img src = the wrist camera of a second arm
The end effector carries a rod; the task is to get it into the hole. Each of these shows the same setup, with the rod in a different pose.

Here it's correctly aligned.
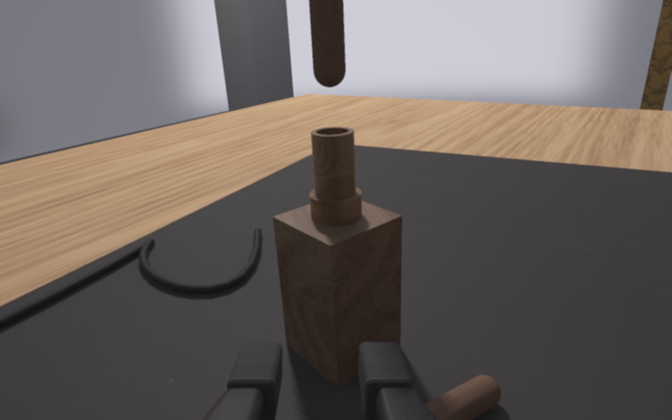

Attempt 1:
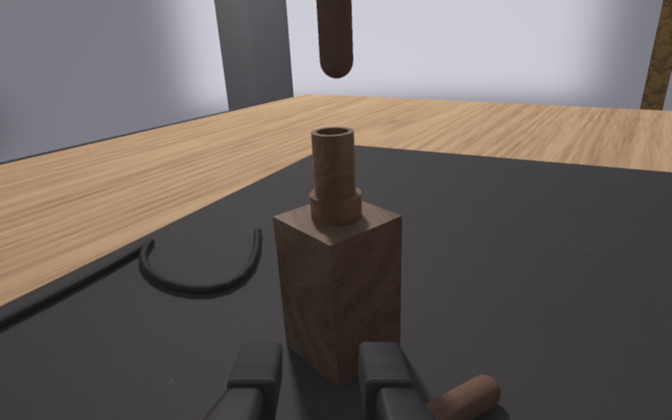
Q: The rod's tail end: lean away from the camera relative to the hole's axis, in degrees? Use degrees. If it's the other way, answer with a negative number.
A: -0.8
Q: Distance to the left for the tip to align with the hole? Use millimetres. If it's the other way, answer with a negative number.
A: 2
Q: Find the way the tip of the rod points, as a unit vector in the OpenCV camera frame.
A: [0.05, 0.92, 0.39]
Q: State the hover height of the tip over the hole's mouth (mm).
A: 18

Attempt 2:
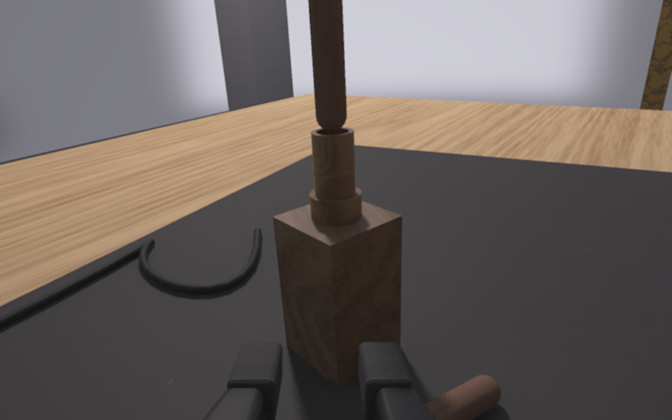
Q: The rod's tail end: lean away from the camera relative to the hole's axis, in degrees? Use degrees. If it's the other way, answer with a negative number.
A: -0.1
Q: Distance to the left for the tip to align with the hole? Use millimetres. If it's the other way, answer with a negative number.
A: 0
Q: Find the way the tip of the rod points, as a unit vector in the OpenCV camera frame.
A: [0.05, 0.92, 0.38]
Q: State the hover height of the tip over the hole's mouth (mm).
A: 0

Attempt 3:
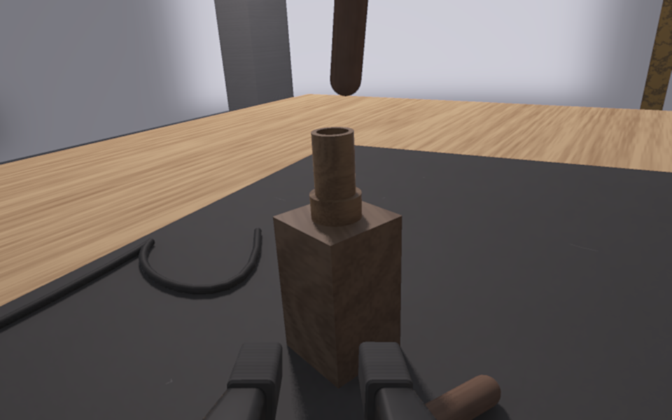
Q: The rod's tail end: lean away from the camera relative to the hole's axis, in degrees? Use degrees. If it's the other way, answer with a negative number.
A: -2.3
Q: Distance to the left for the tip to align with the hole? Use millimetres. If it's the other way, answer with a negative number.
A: 5
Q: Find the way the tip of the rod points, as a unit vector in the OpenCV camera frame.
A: [-0.06, 0.91, 0.42]
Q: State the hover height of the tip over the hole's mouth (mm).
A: 11

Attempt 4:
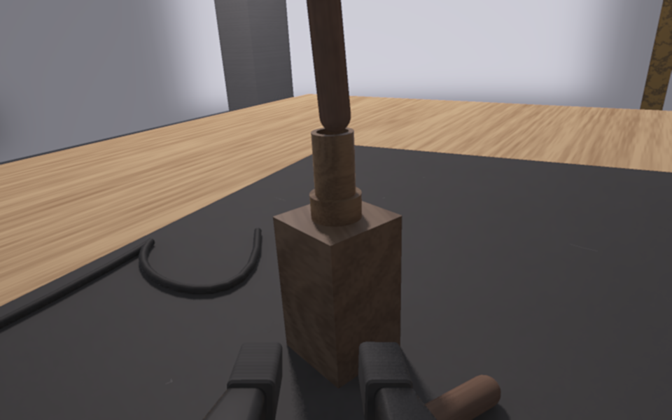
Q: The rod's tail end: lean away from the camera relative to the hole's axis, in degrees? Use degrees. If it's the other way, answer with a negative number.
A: 1.6
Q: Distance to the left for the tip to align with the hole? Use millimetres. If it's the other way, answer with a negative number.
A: 1
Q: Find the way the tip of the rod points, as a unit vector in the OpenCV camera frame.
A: [0.10, 0.93, 0.35]
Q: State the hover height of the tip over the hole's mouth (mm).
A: 0

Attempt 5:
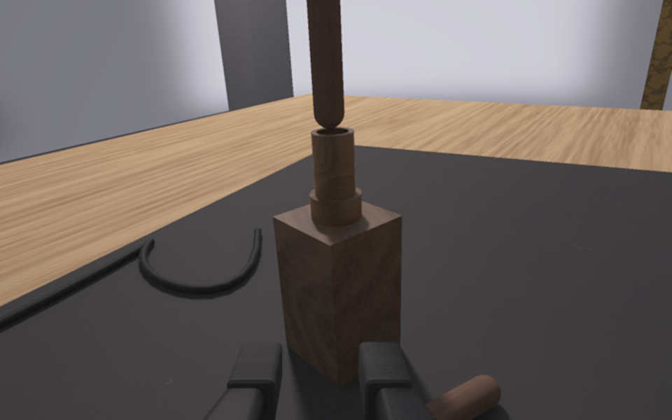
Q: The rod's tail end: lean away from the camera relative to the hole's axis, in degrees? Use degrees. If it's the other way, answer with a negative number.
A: 0.0
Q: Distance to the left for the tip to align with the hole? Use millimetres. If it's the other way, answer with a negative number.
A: -1
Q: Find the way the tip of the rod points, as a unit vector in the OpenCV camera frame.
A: [0.04, 0.92, 0.38]
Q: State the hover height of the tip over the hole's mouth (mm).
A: 1
